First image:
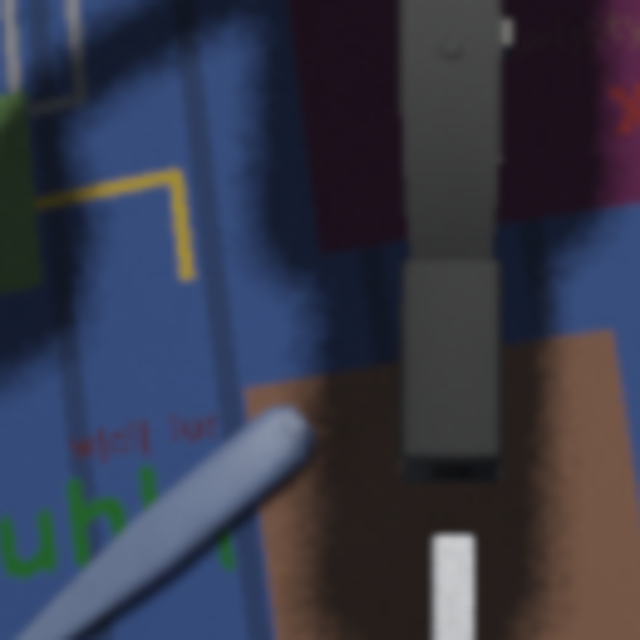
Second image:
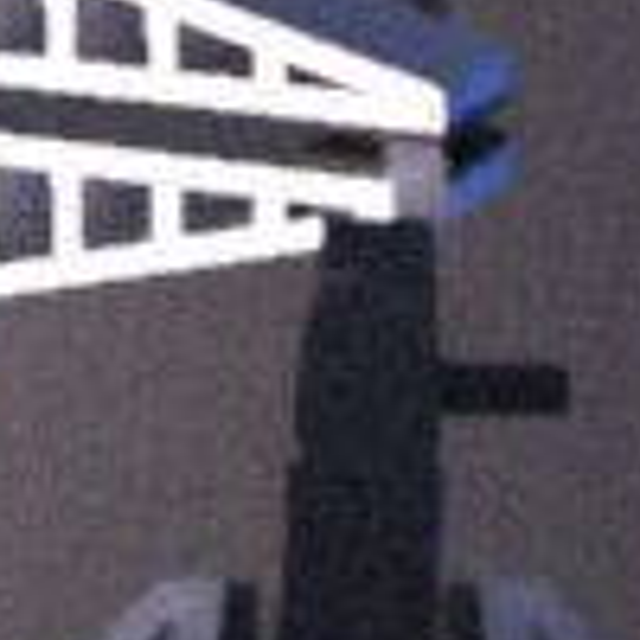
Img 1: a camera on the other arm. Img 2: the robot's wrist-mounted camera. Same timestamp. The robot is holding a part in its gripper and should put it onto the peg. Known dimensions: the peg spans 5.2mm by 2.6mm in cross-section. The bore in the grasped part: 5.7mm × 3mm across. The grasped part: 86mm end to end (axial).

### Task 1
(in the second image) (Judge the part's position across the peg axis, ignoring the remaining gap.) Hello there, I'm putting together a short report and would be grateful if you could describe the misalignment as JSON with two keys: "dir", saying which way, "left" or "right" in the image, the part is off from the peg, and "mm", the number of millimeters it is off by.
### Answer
{"dir": "left", "mm": 3.9}
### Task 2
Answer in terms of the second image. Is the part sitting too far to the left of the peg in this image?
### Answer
Yes
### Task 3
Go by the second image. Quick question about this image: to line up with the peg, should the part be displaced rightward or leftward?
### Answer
It should be displaced rightward.
